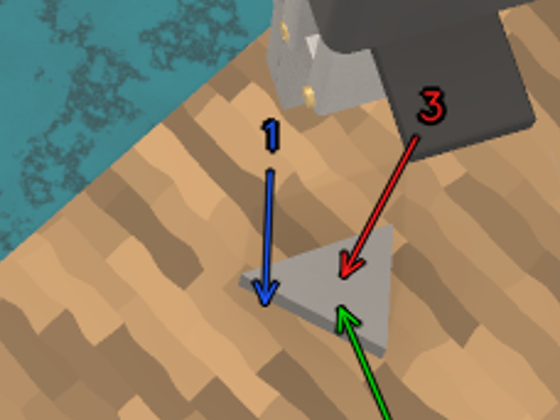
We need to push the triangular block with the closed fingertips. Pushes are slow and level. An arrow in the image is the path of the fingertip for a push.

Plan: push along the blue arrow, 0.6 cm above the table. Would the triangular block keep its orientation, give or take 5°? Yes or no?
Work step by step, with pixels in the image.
The push goes from (270, 171) to (264, 302).
In the image, it goes mostly down.
The center of mass is at (338, 287).
The push's line passes left of the center of mass.
Pushing down, left of the center of mass, turns it counterclockwise.
Answer: No
